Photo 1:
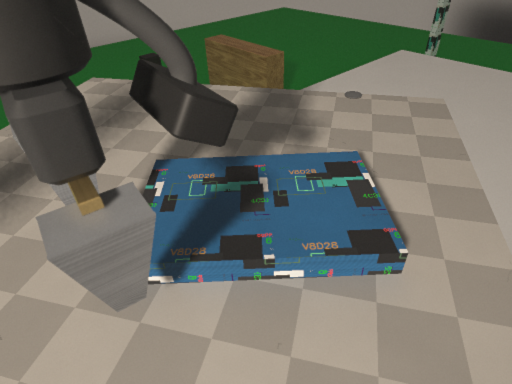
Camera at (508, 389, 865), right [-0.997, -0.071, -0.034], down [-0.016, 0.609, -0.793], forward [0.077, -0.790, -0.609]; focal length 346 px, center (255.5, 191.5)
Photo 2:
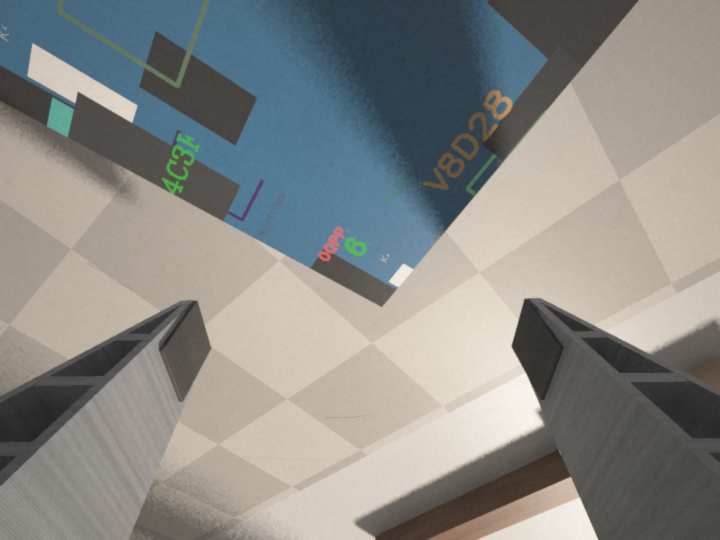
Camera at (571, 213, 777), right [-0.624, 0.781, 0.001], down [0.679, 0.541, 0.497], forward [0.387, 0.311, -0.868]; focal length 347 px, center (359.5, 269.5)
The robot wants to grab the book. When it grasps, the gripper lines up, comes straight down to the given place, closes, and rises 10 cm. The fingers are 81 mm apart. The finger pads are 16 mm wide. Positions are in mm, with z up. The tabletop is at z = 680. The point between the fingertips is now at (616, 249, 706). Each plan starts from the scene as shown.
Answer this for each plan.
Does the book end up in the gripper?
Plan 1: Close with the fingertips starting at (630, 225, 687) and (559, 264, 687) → No
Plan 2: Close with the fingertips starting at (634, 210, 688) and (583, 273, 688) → No
